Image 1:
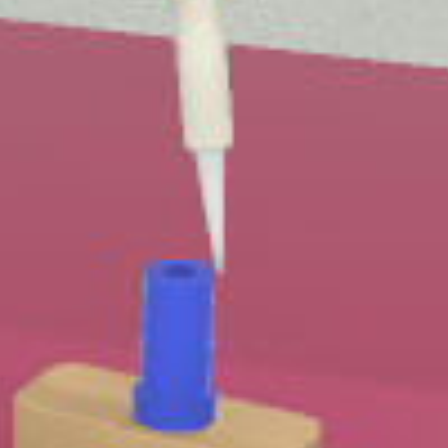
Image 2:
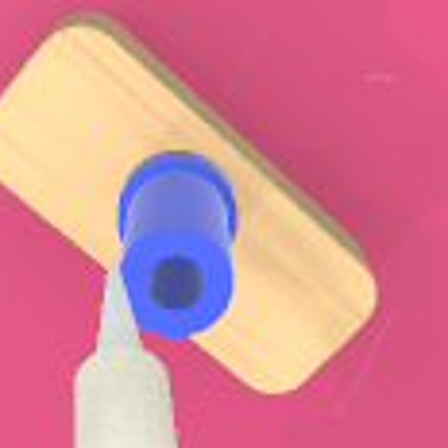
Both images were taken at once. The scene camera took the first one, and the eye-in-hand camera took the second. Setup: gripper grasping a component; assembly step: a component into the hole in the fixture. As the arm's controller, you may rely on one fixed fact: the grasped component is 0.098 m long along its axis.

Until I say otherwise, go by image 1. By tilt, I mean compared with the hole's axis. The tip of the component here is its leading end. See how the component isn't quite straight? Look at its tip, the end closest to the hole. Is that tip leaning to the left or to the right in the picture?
Right
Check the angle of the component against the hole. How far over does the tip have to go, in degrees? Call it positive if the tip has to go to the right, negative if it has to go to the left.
-7°
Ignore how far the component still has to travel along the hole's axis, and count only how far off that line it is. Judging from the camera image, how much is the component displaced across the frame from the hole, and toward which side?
10.6 mm toward the right
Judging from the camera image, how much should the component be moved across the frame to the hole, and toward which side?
10.6 mm toward the left
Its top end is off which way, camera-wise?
Away from the camera.
